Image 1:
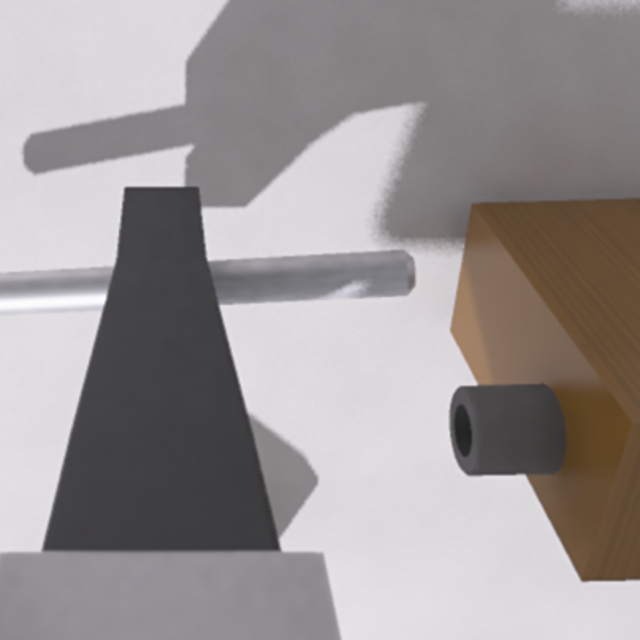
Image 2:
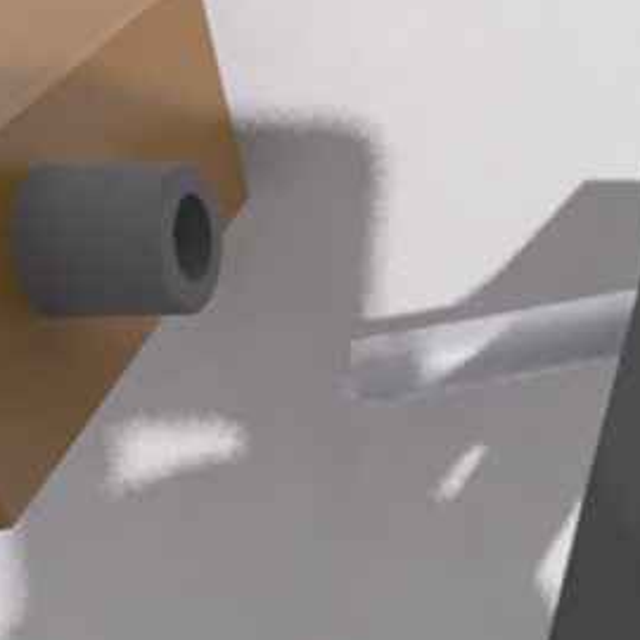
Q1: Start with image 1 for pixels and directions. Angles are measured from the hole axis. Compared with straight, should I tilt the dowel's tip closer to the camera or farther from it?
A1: Farther from the camera.

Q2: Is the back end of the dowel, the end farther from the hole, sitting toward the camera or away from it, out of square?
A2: Away from it

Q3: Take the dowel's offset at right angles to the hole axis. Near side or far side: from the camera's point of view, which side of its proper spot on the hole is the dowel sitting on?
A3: Near side

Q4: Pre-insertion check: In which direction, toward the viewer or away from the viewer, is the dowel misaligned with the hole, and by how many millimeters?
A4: Toward the viewer, 4.8 mm

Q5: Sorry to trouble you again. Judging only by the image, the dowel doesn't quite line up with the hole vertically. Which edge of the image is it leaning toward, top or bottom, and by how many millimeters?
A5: Top, 25.3 mm
